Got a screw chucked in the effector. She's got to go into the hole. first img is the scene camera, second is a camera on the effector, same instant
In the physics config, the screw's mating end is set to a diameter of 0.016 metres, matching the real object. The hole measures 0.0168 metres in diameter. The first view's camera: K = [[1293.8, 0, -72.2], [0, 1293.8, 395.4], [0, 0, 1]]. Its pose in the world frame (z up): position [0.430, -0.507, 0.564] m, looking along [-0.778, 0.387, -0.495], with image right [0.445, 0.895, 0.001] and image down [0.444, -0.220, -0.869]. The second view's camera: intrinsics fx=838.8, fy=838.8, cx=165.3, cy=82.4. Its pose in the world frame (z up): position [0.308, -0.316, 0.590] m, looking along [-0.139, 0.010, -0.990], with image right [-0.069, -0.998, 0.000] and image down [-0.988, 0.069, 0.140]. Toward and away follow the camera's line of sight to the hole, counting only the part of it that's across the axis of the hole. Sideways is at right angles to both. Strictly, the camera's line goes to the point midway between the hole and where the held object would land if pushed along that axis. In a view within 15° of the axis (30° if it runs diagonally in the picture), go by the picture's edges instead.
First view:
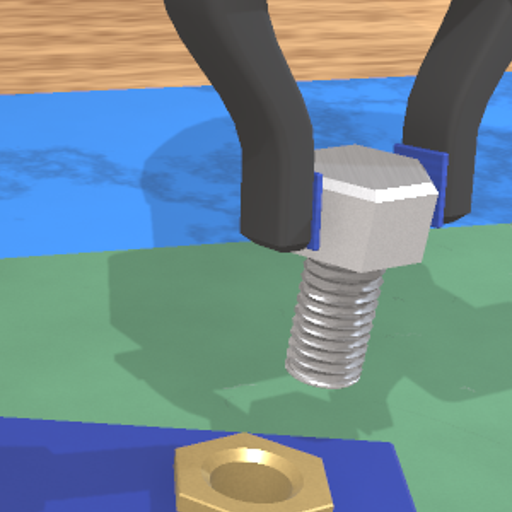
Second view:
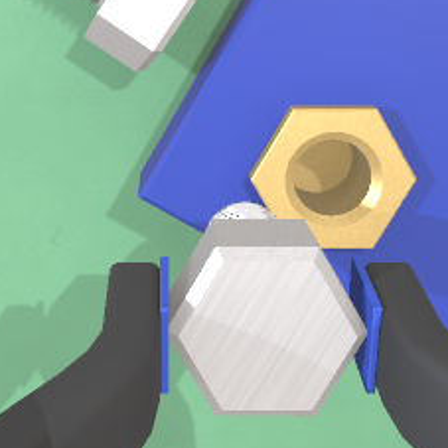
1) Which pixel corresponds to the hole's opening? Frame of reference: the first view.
(252, 475)
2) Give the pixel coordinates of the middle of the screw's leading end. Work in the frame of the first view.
(321, 371)
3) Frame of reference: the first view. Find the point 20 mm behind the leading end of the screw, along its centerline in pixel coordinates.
(340, 285)
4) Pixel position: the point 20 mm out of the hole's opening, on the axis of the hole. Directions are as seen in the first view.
(264, 390)
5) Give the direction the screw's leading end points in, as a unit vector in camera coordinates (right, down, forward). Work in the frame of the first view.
[-0.03, 0.86, 0.51]
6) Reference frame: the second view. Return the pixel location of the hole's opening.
(334, 180)
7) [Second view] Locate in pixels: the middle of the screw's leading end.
(244, 240)
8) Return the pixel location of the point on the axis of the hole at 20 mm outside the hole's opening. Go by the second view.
(355, 207)
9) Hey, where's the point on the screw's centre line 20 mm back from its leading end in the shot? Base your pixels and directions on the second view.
(252, 275)
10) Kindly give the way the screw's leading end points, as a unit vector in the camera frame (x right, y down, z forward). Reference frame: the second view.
[0.02, -0.11, 0.99]
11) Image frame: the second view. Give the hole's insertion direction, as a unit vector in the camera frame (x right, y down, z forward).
[0.00, -0.14, 0.99]
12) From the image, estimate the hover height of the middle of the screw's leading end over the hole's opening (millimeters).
16.1
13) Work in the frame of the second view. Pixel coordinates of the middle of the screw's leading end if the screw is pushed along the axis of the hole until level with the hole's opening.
(237, 215)
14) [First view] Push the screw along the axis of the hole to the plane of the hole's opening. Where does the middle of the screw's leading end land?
(310, 436)
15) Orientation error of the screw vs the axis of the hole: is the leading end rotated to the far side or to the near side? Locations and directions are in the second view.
far side
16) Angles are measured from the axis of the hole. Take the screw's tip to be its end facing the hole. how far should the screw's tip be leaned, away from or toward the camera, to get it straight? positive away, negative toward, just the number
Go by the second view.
-2°
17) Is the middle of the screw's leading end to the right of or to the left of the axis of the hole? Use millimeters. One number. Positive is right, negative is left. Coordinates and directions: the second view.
-21.7
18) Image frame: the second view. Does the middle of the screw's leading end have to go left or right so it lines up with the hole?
right
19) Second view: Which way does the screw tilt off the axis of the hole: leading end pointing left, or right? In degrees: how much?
0°
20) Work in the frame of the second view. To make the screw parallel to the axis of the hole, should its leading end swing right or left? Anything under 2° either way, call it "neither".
neither
